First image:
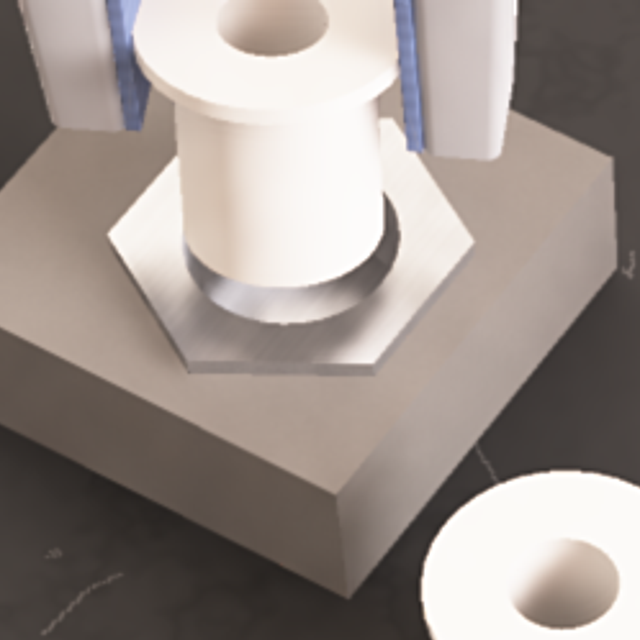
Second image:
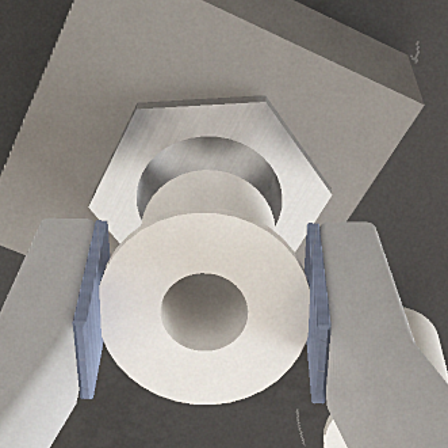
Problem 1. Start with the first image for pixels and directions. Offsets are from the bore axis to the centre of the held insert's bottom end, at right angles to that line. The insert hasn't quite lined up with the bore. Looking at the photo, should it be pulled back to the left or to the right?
It should be pulled back to the right.
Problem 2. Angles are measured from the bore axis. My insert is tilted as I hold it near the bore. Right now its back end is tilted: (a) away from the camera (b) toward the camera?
a
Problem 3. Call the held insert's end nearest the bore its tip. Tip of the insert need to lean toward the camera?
No
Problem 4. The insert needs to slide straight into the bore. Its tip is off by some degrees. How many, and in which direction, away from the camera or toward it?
10 degrees, toward the camera.
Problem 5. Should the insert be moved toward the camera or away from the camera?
away from the camera
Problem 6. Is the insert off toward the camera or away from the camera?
toward the camera
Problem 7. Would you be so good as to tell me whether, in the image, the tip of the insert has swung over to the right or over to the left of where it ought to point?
It has swung 3° over to the left.
